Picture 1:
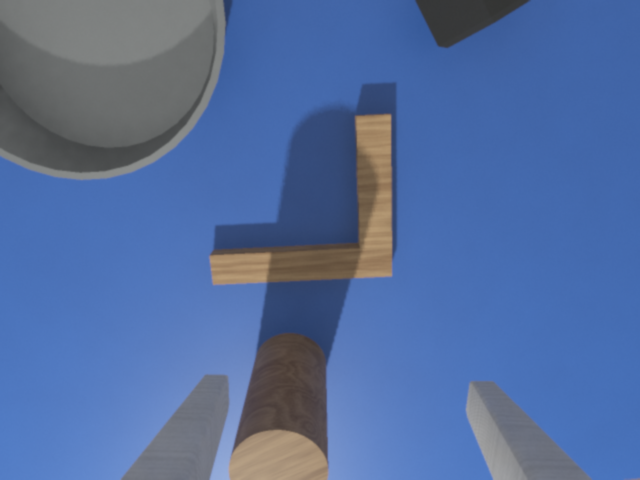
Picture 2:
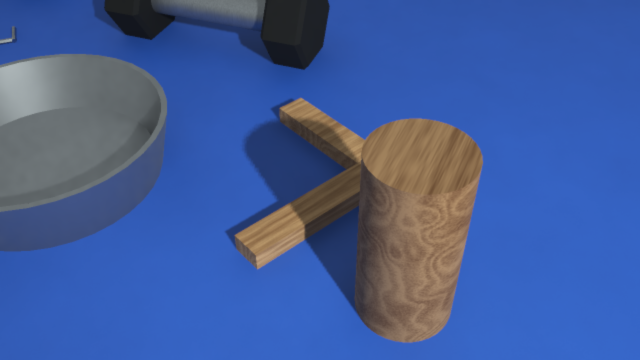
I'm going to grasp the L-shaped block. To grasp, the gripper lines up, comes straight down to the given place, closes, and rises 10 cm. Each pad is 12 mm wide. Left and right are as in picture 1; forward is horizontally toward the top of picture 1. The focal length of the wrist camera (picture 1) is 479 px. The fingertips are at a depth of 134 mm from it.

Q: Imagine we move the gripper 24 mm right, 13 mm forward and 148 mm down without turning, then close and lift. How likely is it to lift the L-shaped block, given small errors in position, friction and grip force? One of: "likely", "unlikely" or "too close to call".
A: too close to call

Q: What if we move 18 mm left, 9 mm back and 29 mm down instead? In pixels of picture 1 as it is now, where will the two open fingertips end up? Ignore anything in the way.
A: (194, 363) and (389, 368)
